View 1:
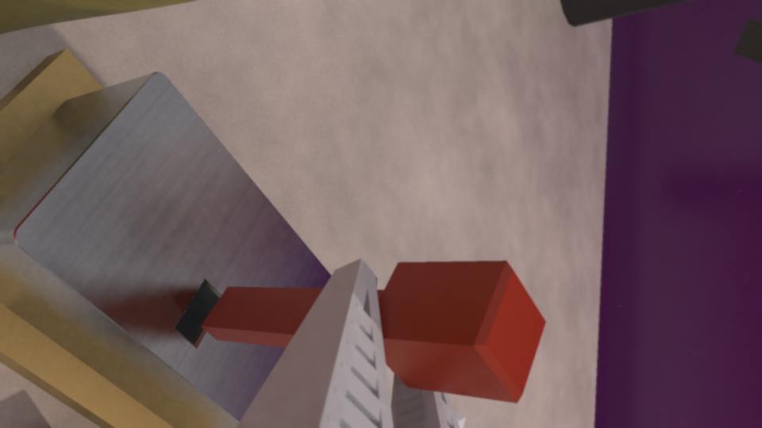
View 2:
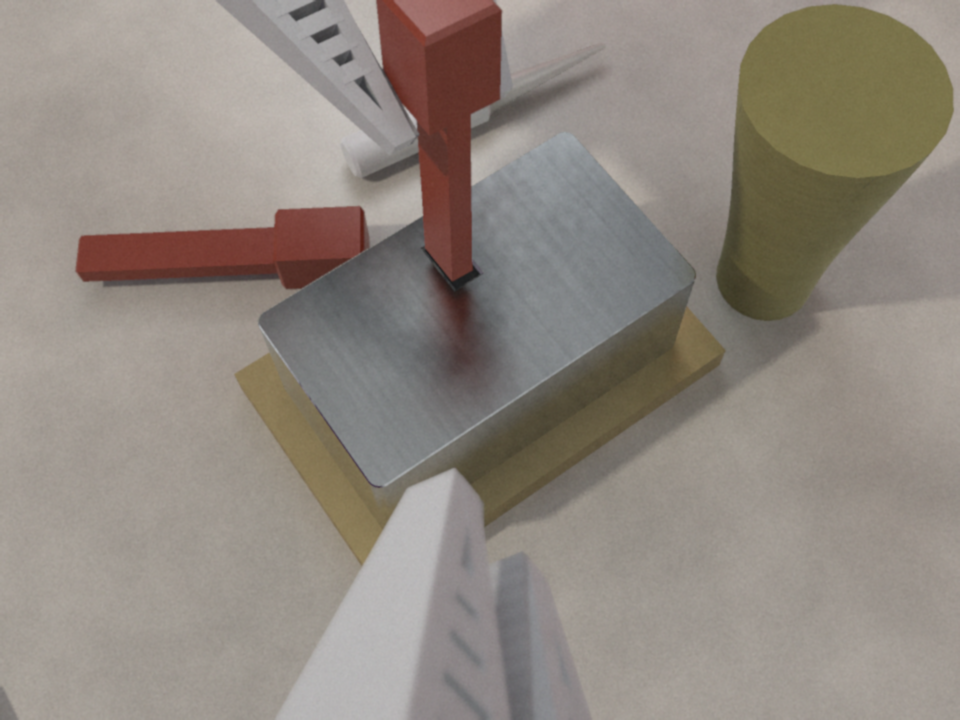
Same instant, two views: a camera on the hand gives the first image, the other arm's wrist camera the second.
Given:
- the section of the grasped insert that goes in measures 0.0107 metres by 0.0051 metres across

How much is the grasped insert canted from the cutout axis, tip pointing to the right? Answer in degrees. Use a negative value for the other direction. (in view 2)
-1
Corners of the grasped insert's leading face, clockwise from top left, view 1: (226,291), (236,300), (213,334), (202,325)
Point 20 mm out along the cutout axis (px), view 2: (448,212)
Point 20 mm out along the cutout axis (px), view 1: (266,314)
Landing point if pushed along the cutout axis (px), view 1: (208,312)
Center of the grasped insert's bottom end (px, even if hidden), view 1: (220,312)
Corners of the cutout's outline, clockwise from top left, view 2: (424,248), (448,233), (480,272), (455,288)
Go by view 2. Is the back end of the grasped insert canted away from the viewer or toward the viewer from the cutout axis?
Away
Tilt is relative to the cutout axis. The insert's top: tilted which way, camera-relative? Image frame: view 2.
Away from the camera.
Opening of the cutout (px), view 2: (452,260)
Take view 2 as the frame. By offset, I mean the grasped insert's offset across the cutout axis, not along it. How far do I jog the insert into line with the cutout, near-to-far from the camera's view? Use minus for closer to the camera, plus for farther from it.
+2 mm
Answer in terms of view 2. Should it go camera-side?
No.
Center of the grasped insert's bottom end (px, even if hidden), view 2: (448,260)
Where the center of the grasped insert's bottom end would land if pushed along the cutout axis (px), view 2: (449,269)
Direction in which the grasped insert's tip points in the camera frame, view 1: [-0.76, 0.06, 0.64]
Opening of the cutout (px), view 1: (200,313)
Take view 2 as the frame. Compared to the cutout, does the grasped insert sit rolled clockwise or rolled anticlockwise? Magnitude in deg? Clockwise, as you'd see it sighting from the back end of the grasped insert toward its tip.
1 degree clockwise
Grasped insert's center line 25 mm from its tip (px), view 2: (445,186)
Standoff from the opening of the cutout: 4 mm
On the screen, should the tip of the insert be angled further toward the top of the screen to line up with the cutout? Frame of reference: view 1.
No
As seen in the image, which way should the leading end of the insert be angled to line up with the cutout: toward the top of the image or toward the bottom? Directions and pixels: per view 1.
bottom
